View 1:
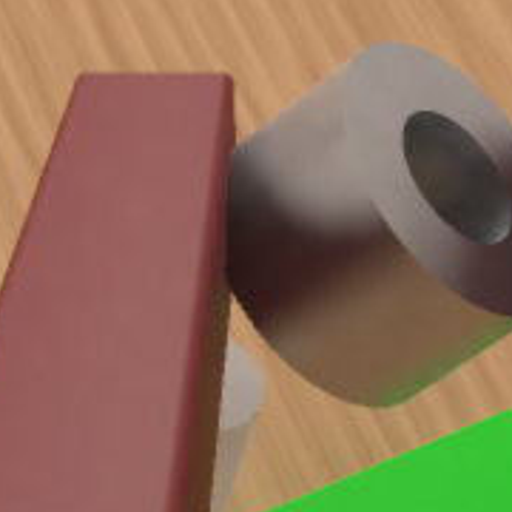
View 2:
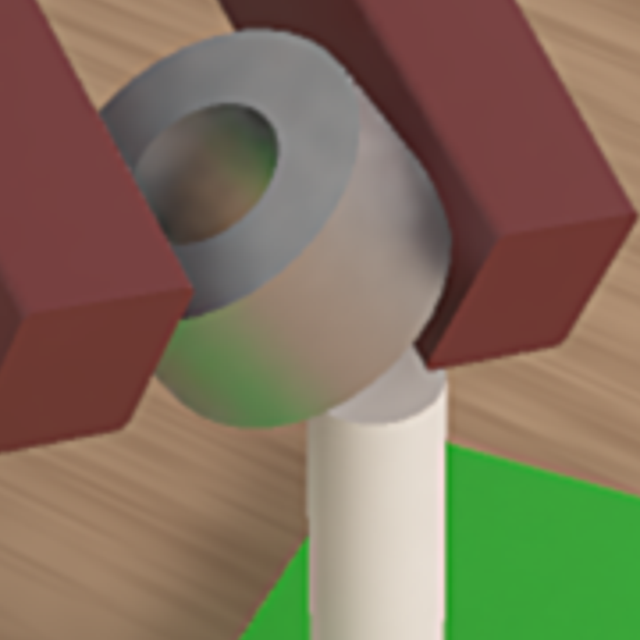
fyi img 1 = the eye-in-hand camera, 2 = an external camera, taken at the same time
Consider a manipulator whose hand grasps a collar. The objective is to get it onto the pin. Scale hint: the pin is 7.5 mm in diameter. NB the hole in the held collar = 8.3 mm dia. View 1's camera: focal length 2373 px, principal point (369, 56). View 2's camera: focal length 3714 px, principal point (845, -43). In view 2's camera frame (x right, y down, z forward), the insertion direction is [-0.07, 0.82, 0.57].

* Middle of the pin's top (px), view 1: (200, 379)
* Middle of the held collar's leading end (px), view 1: (321, 272)
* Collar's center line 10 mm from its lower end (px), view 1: (447, 183)
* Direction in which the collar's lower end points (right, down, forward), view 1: [-0.69, 0.53, 0.50]
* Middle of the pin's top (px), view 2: (376, 378)
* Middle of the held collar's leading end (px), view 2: (302, 284)
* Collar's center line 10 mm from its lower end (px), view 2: (210, 181)
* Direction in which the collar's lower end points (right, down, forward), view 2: [0.35, 0.58, 0.74]
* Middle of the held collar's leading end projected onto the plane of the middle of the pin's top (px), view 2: (304, 422)
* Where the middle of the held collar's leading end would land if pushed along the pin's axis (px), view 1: (284, 379)

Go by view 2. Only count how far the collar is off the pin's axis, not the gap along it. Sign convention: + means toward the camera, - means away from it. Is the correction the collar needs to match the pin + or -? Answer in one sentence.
The correction is -.

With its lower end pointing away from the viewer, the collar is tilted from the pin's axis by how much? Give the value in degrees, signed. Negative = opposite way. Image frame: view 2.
15

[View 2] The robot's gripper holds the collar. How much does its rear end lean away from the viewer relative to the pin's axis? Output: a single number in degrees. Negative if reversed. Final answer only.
-15

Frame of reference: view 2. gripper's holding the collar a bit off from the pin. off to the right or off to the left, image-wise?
to the left

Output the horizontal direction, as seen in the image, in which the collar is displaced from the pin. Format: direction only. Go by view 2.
left

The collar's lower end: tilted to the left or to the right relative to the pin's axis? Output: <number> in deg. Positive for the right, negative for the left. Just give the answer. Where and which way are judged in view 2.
26

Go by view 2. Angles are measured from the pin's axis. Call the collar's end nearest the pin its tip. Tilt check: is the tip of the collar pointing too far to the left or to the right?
right
